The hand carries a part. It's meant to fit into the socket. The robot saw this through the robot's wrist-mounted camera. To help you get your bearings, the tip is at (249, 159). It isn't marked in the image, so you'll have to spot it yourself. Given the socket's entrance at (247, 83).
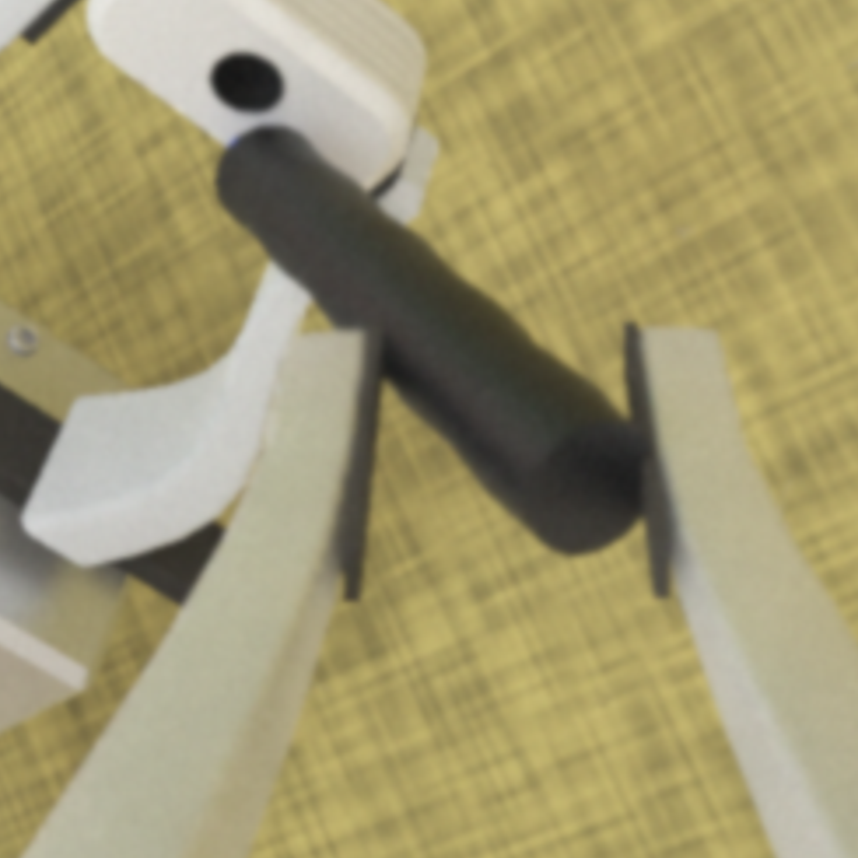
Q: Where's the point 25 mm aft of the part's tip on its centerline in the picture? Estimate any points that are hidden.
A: (334, 240)
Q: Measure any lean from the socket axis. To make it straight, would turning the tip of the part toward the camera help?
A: Yes
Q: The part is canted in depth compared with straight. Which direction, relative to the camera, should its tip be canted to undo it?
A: Toward the camera
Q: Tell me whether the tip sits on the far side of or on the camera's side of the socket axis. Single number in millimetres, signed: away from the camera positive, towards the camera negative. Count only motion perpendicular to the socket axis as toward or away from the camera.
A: 8
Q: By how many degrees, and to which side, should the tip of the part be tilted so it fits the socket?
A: 23.1° to the right
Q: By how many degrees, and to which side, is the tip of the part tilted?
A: 23.1° to the left
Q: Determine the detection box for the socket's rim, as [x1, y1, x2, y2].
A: [208, 51, 285, 114]
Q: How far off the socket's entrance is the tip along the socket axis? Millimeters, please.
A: 2 mm
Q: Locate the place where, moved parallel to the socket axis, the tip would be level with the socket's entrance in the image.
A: (253, 148)
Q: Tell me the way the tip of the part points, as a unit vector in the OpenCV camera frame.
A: [-0.43, -0.27, 0.86]
